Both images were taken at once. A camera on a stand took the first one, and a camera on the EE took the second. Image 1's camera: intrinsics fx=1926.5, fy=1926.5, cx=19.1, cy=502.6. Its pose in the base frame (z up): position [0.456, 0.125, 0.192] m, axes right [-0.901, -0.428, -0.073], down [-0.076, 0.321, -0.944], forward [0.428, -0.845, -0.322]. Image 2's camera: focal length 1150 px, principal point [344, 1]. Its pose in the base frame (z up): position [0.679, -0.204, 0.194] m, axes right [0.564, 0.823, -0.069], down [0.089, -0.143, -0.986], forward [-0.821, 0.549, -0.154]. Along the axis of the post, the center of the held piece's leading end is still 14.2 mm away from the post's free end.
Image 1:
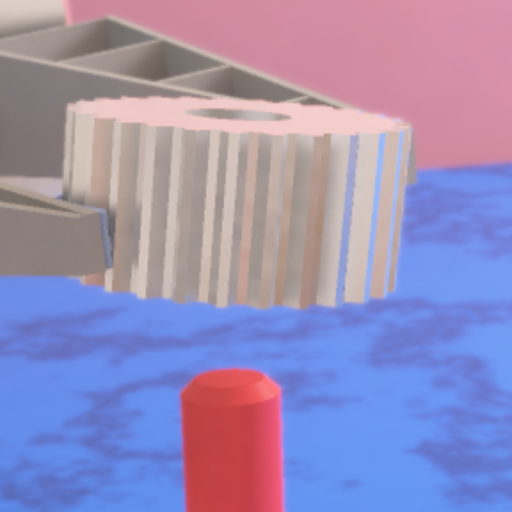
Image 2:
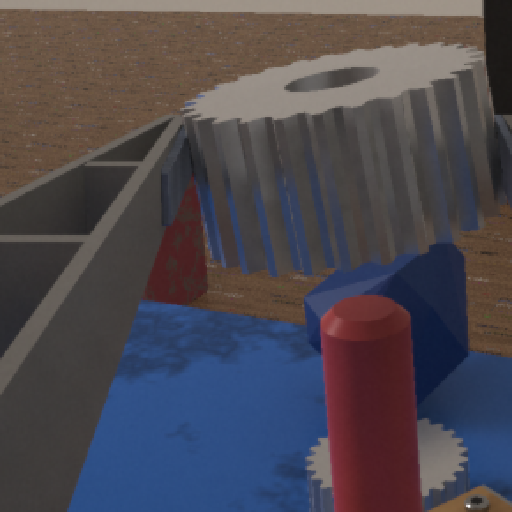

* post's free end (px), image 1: [229, 377]
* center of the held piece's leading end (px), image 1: [225, 275]
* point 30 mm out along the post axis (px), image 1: [220, 155]
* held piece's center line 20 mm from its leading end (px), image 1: [237, 122]
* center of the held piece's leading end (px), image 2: [357, 217]
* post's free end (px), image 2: [364, 307]
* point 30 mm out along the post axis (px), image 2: [350, 113]
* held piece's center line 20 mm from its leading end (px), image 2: [333, 86]
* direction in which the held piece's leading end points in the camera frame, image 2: [0.18, 0.98, 0.12]
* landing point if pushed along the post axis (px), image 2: [364, 307]
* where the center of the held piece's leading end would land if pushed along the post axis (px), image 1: [229, 377]
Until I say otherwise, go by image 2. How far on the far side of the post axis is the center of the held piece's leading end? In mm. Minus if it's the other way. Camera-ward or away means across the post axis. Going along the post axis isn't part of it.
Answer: 0.1
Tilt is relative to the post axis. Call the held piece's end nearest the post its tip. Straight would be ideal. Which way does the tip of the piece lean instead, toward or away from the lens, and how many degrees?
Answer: Toward the lens, 2°
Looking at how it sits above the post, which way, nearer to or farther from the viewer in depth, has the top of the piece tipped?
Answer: Away from the viewer
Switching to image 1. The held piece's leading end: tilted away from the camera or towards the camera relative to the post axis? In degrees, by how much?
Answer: towards, 2°
